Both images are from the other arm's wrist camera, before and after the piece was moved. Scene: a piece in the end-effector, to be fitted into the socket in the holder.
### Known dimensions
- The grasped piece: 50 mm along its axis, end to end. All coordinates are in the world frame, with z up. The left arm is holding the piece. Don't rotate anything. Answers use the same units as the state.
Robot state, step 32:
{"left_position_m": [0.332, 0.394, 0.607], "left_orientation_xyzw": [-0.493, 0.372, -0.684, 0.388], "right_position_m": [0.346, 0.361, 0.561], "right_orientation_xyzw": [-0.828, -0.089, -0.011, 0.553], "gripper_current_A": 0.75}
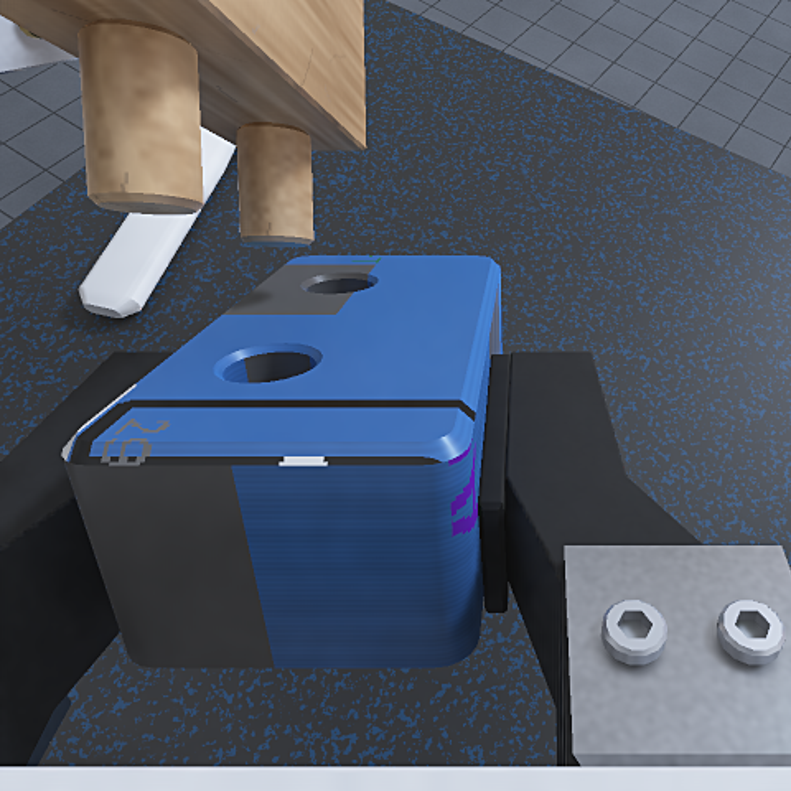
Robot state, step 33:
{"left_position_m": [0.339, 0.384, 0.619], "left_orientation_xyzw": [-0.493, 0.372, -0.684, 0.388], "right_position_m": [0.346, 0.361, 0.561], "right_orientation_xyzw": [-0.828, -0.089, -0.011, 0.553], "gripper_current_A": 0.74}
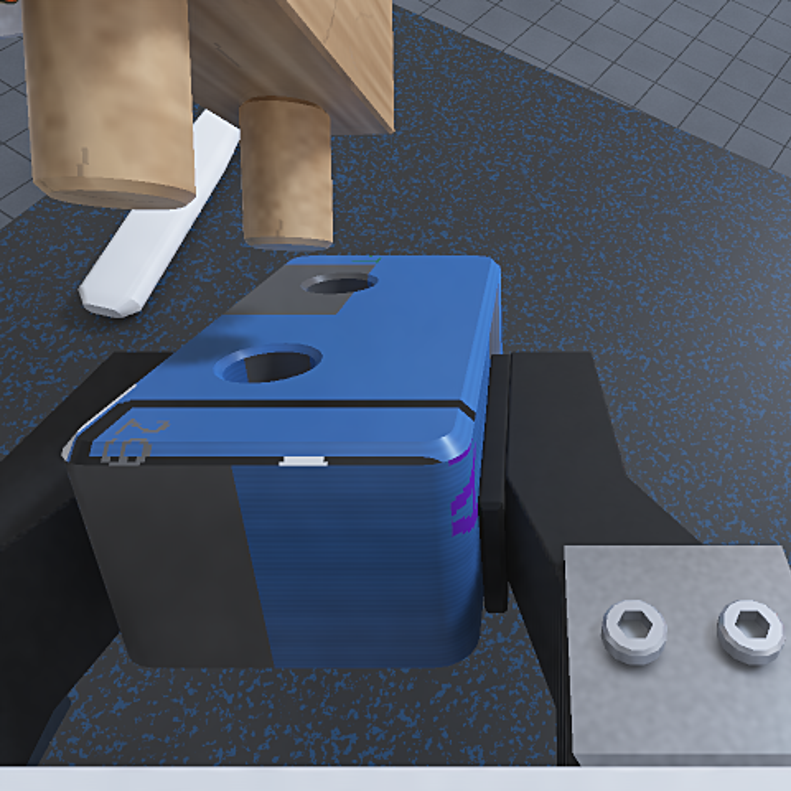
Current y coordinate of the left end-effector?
0.384
